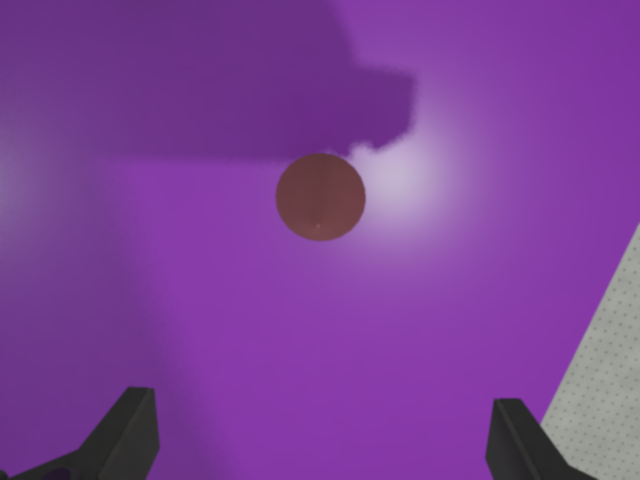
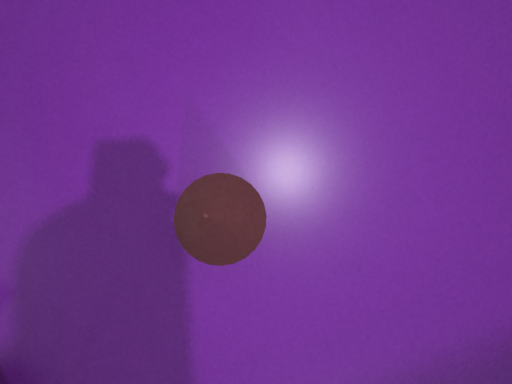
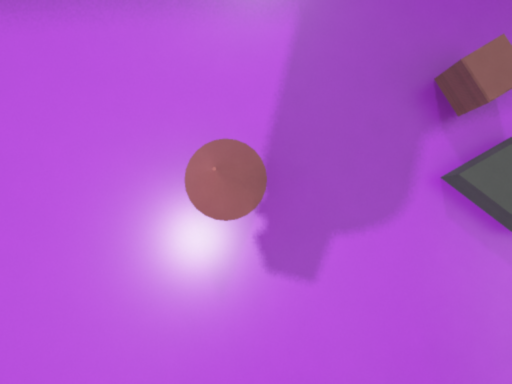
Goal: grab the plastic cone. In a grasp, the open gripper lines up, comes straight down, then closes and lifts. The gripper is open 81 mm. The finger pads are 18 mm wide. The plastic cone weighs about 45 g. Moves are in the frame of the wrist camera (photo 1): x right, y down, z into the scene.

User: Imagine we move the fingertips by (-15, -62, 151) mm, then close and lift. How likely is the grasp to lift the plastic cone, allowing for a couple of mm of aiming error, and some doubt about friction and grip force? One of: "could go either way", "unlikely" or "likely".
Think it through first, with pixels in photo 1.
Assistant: Open fingertips: (219, 207) and (367, 210)
Their height above the table: 39 mm
Way in: clear.
The fingers overlap it by 20 mm from their tips.
Width at the pads: 19 mm
Once gripped, the pads press on it about 25° from head-on.
Weight: about 45 g
Center of mass: (320, 204), 1 mm horizontally from the middle of where it's gripped
The pads can hold that.
Answer: likely

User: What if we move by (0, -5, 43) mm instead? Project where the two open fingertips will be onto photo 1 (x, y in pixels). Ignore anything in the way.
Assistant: (199, 355) and (444, 362)

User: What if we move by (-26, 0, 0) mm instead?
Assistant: (51, 418) and (381, 428)
